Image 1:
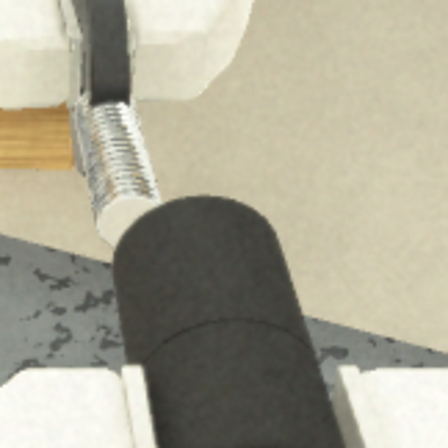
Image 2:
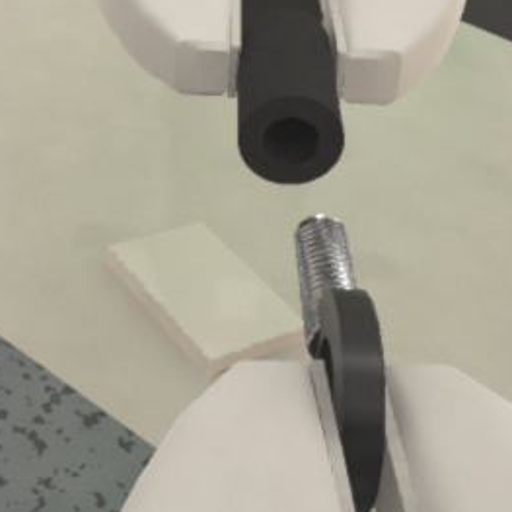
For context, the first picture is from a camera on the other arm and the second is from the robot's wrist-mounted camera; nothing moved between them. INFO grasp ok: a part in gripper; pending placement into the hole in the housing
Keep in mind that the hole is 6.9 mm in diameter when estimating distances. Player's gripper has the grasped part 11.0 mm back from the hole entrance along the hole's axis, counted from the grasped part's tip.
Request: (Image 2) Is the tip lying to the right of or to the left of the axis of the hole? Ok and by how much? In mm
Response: right, 2.4 mm
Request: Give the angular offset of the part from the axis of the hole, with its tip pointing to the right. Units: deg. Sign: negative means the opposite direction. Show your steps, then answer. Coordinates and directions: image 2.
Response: Tip at [320, 233]
30 mm back along its center line: [351, 449]
If it were straight, that would be at [342, 446]
The difference has a component of 8.1 px to the right
At about 11.52 px/mm, that's 8.1 / 11.52 = 0.7 mm
Its back end leans asin(0.7 / 30) = 1° that way, so its tip points to the left
So: -1
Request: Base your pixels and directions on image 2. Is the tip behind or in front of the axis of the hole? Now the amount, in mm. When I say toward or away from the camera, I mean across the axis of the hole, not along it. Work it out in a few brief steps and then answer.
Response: Image 2: tip at [320, 233], hole at [290, 141]
Image 1: tip at [131, 224], hole at [196, 262]
Let g be the gap along the axis, d the offset away from image 2's camera, and s the offset to the right in image 2
s ≈ 2.4 mm
In image 2 it looks 10.6 mm out along the axis: 0.55 g + 0.84 d - 0.01 s = 10.6
In image 1 it looks 4.2 mm out along the axis: 0.65 g - 0.68 d + 0.33 s = 4.2
Solving: g = 11.0 mm, d = 5.5 mm
So: behind, 5.5 mm
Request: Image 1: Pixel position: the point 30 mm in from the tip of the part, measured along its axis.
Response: [89, 43]
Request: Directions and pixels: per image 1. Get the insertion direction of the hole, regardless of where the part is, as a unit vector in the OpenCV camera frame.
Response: [0.00, 0.51, -0.86]
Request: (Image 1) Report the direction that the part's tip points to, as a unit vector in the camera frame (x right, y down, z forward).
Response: [0.03, 0.50, -0.86]
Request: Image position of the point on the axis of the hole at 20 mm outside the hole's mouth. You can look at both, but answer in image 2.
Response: [299, 247]
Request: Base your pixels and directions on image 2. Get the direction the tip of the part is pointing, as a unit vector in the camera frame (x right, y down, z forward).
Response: [0.07, -0.53, 0.84]
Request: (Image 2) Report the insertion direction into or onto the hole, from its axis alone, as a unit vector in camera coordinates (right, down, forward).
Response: [0.09, -0.52, 0.85]
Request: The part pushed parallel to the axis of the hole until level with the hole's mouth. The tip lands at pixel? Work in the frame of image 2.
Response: [314, 177]
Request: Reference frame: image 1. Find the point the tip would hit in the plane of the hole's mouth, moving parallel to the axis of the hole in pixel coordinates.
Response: [147, 313]
